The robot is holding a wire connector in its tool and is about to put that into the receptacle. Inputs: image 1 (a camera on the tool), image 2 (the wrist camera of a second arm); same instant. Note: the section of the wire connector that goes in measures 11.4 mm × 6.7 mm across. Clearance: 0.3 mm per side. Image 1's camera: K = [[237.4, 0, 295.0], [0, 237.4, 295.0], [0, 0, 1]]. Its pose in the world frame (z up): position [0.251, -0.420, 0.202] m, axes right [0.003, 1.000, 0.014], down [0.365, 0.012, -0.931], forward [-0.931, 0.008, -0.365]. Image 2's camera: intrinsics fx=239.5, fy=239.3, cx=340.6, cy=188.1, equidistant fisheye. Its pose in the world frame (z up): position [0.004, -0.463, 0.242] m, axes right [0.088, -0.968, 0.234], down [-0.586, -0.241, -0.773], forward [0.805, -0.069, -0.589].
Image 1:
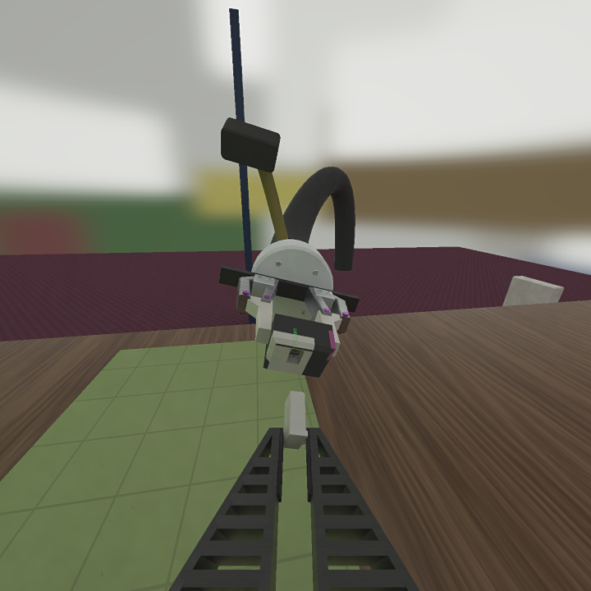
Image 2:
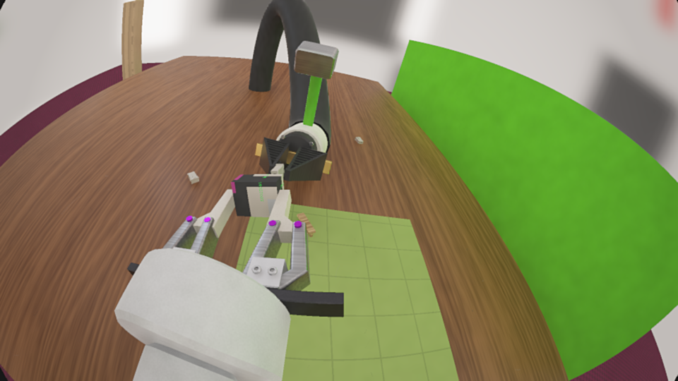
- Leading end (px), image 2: [274, 177]
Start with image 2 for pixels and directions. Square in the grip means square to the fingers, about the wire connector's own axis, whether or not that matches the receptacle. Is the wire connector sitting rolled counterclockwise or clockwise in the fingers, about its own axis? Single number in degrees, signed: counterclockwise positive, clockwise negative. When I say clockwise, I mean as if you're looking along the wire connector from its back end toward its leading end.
-15
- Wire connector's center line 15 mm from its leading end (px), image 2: [279, 171]
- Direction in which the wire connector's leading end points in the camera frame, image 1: [0.00, -0.60, 0.80]
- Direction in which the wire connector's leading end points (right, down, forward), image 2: [-0.02, 0.36, -0.93]
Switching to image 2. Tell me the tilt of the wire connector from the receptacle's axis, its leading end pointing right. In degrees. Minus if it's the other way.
0
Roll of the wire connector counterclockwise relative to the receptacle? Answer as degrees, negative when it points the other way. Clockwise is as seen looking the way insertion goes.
0
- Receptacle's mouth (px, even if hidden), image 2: [266, 185]
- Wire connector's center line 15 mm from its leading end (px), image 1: [294, 432]
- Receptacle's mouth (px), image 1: [295, 356]
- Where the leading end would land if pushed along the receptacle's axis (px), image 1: [294, 357]
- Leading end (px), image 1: [294, 397]
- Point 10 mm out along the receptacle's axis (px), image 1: [294, 372]
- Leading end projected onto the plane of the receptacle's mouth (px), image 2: [266, 186]
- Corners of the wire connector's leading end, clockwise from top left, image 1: [290, 390], [305, 392], [298, 404], [284, 402]
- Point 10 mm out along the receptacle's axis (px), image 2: [270, 181]
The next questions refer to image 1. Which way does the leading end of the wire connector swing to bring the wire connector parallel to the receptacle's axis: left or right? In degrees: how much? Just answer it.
0 degrees
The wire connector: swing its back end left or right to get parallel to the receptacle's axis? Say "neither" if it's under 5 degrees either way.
neither
